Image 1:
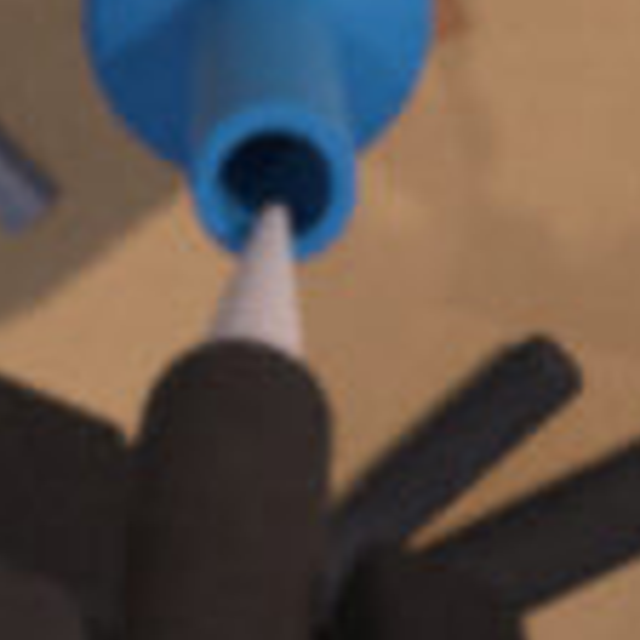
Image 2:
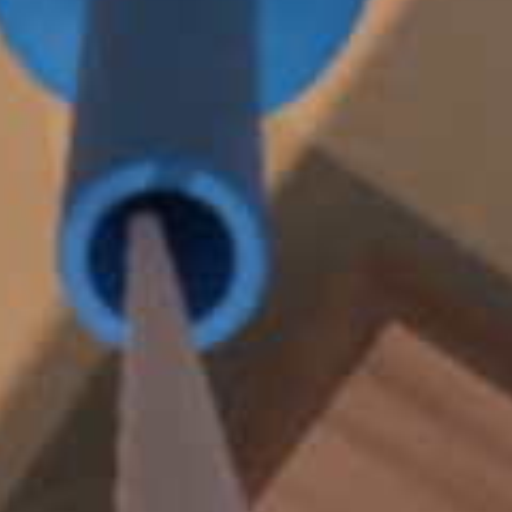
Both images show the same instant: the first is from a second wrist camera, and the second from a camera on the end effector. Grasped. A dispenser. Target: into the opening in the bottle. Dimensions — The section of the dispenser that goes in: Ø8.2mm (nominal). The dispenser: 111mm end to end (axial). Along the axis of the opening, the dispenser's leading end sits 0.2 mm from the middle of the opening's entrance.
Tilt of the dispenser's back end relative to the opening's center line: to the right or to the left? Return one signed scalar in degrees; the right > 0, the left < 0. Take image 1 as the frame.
-4
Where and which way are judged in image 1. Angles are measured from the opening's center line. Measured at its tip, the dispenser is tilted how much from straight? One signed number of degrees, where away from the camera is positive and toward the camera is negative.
+2°
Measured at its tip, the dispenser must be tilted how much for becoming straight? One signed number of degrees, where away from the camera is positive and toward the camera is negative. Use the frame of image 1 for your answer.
-2°
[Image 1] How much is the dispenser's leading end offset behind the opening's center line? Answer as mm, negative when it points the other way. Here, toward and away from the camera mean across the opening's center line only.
+2
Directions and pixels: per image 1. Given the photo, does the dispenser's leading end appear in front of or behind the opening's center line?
Behind
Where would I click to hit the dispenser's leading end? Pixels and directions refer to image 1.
[274, 217]
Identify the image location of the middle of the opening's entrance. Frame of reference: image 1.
[274, 187]
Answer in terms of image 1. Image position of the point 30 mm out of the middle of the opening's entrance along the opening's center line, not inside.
[286, 308]
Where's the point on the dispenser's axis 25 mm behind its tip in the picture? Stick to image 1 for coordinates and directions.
[258, 308]
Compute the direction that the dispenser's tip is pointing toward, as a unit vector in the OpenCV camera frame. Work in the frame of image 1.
[0.03, -0.32, 0.95]
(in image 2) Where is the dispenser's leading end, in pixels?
[144, 228]
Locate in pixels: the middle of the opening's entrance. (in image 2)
[161, 260]
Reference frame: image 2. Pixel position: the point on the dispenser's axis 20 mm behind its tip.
[165, 389]
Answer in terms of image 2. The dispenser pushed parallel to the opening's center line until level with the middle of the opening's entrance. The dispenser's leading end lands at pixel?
[144, 226]
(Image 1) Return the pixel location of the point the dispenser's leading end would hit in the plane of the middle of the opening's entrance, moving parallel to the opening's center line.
[274, 216]
